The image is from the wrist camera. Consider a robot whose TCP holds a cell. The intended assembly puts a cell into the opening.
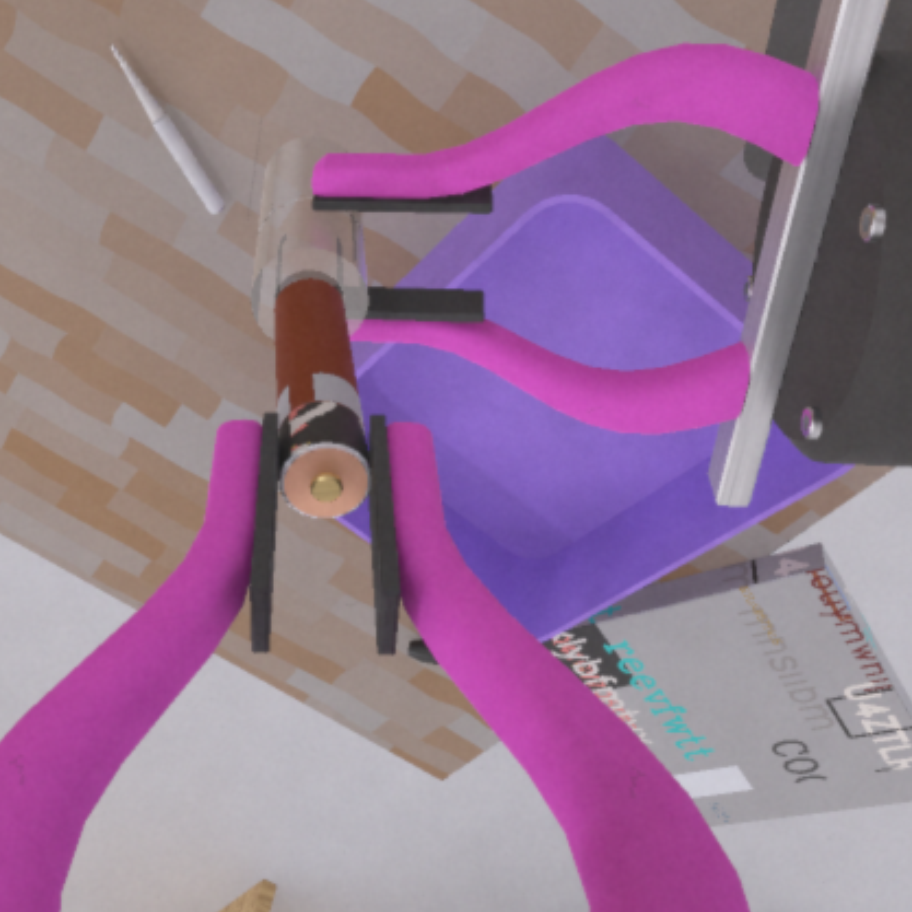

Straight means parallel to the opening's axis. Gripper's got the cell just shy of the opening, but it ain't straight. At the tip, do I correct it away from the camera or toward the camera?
Toward
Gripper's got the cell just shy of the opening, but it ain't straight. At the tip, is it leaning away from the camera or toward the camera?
Away
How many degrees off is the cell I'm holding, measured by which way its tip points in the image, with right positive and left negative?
-3°
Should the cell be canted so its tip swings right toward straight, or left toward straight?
Right
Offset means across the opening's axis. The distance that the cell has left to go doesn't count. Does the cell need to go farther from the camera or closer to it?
Farther from the camera, by 4.3 mm.
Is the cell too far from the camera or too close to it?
Too close to the camera, by 4.3 mm.
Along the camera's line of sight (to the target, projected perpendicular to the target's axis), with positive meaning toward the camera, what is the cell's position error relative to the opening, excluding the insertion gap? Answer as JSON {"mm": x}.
{"mm": 4.3}
